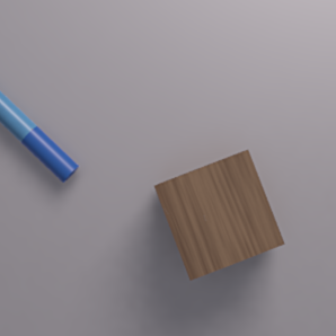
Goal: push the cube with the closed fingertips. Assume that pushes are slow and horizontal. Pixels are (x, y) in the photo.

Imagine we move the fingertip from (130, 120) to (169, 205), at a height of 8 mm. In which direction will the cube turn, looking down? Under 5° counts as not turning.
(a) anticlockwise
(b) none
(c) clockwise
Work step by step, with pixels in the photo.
In the photo, it goes mostly down.
The center of mass is at (218, 212).
The push's line passes left of the center of mass.
Pushing down, left of the center of mass, turns it counterclockwise.
Answer: a
